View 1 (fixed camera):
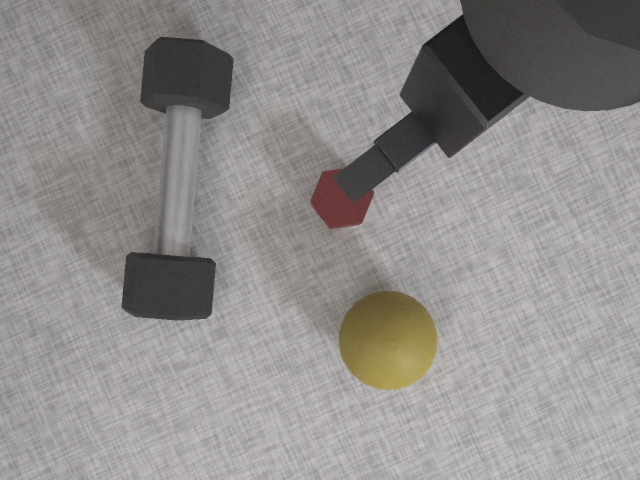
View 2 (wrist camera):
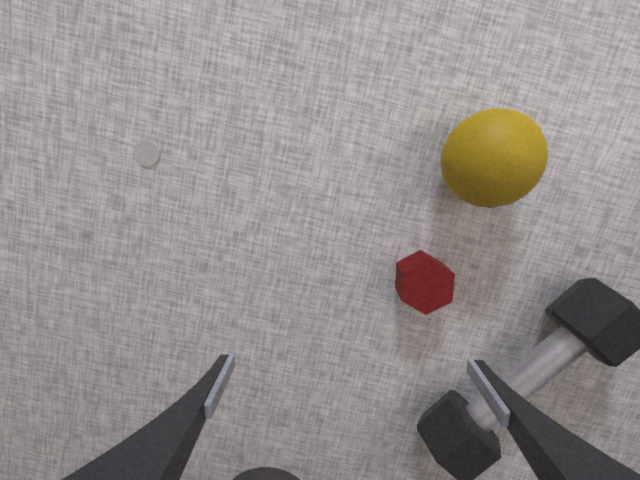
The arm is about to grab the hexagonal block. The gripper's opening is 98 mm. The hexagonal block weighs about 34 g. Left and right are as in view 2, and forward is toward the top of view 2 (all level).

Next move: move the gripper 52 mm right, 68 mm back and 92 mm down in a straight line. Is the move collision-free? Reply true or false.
true
